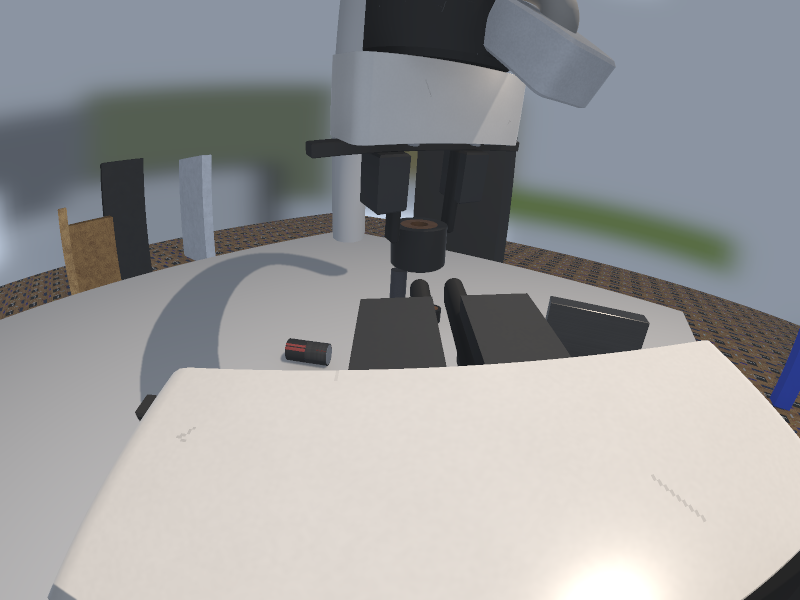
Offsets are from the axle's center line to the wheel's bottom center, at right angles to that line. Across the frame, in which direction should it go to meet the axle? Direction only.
left
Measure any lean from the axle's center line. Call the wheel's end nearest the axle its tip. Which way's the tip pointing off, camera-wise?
Away from the camera.
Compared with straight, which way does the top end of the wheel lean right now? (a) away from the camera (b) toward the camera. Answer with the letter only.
b
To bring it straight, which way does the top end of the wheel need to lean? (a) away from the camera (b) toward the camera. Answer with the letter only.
a
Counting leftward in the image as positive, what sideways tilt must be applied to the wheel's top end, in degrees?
-2°
